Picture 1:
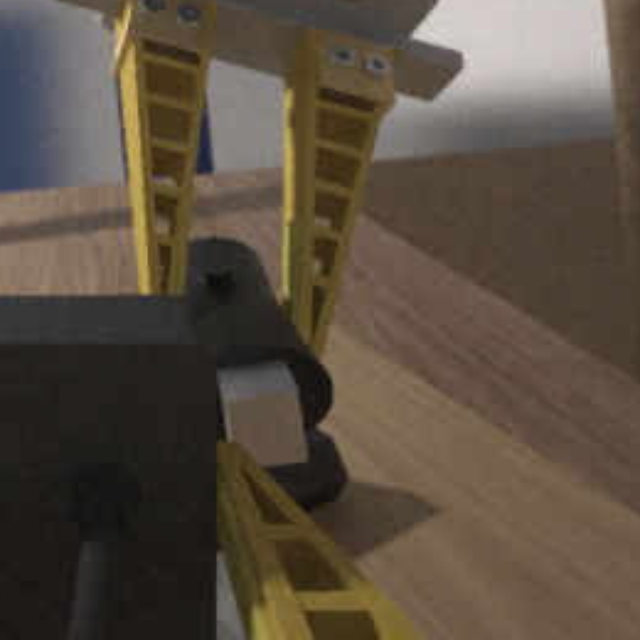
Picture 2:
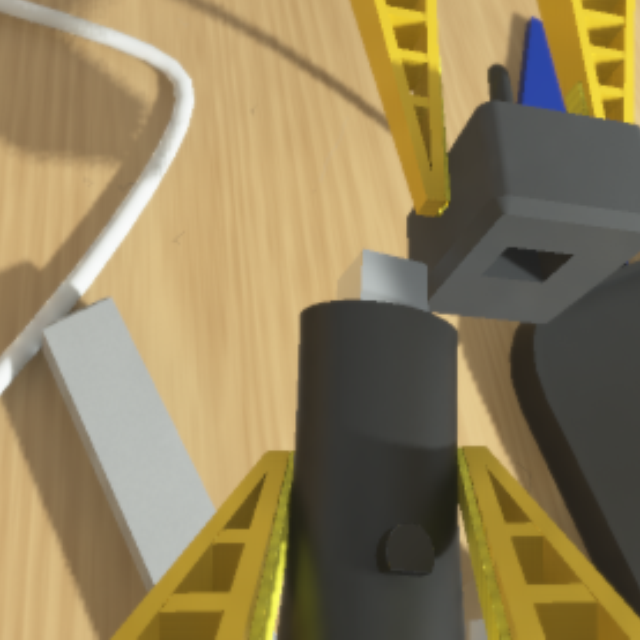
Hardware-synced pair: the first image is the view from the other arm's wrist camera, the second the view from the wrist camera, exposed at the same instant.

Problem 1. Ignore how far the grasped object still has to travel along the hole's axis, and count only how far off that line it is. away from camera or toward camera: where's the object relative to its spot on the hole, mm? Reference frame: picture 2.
toward camera, 5.3 mm

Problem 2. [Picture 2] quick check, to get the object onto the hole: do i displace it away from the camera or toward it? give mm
away from the camera, 5.3 mm

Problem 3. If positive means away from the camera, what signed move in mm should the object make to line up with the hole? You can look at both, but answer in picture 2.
+5.3 mm

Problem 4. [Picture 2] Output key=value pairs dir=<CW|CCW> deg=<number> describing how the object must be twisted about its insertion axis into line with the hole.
dir=CCW deg=8.2

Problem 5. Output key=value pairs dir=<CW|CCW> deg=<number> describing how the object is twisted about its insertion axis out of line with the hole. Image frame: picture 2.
dir=CW deg=8.2

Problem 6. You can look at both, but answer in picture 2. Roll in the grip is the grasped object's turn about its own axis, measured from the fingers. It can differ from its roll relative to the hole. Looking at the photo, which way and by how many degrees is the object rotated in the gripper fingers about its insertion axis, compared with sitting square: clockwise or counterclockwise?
clockwise, 23.5°

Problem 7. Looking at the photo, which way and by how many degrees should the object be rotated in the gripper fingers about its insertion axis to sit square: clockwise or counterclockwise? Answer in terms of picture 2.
counterclockwise, 23.5°

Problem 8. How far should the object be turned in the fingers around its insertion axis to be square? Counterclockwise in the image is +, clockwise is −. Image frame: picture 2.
23.5°

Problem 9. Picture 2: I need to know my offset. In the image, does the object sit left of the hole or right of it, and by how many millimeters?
Left of it, 21.9 mm

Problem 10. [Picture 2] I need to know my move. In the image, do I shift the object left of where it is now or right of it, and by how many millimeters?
Right of it, 21.9 mm

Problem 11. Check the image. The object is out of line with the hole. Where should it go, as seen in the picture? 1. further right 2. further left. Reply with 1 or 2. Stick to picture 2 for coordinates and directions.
1

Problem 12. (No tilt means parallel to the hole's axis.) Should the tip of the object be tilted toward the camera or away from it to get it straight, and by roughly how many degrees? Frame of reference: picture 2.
Toward the camera, 4.1°

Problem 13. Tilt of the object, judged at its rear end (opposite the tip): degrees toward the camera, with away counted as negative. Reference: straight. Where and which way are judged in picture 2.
4.1°
